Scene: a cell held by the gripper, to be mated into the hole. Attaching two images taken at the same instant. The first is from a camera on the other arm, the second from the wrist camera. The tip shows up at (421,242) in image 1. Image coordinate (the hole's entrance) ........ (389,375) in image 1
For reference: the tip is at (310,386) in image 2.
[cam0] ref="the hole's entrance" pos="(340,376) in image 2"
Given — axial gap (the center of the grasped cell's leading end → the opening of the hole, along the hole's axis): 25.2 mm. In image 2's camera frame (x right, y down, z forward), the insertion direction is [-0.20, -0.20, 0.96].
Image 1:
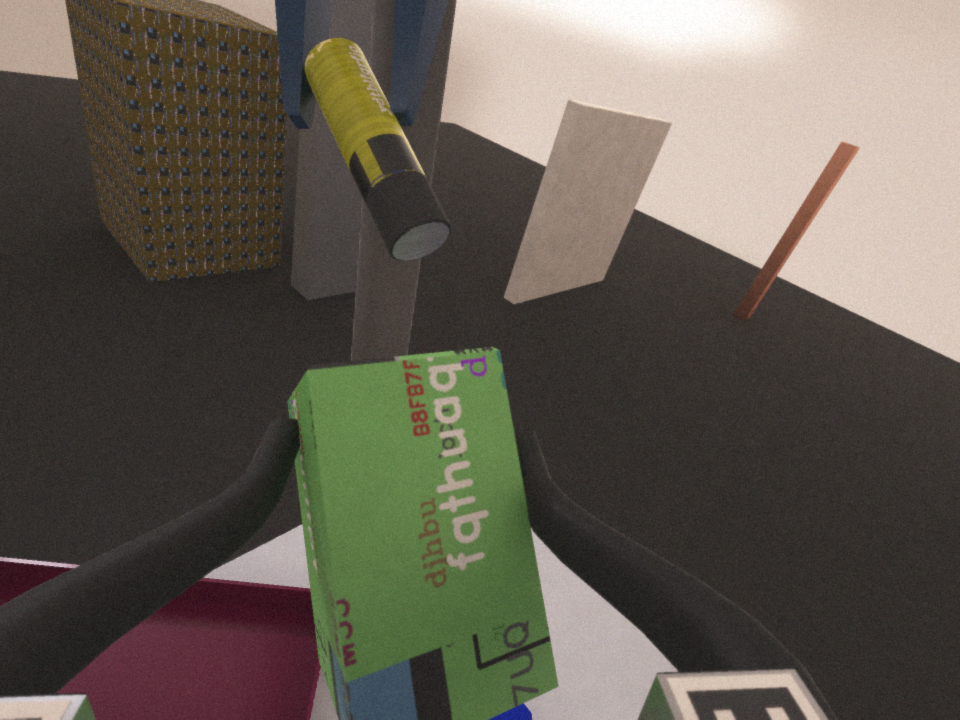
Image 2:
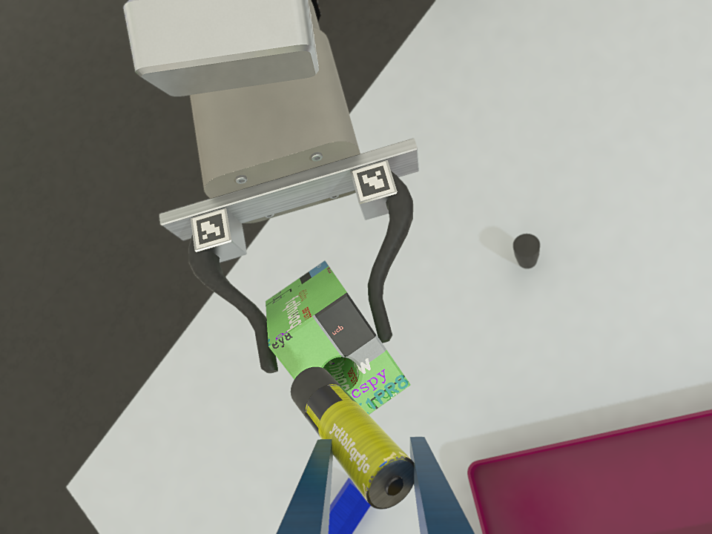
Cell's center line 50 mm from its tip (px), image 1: (334,65)
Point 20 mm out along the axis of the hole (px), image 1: (376,289)
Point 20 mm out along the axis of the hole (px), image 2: (350,401)
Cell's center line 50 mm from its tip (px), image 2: (392,484)
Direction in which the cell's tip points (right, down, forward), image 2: [-0.47, -0.25, 0.85]
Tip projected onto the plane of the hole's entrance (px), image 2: (303,356)
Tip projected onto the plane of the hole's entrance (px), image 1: (440,359)
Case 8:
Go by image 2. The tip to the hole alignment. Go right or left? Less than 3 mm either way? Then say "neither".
Right
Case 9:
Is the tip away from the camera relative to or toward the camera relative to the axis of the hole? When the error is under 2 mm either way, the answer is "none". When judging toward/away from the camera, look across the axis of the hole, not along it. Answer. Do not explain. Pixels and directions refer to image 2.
Toward
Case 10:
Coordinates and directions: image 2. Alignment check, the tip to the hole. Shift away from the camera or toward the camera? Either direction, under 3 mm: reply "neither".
Away
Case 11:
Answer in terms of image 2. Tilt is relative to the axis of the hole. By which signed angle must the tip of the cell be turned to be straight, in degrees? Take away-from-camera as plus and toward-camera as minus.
+9°
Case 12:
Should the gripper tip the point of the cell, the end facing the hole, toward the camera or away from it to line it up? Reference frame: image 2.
Away from it
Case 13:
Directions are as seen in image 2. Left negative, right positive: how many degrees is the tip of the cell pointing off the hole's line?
-15°
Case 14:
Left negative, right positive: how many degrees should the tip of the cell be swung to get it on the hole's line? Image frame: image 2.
15°
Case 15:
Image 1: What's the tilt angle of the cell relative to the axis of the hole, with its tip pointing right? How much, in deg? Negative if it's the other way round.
+15
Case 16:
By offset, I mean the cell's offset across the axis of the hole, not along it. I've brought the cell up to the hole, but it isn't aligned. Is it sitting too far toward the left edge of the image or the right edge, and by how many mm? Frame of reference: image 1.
The right edge, 11.2 mm
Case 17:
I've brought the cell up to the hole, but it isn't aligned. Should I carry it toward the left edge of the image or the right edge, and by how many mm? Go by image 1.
The left edge, 11.2 mm
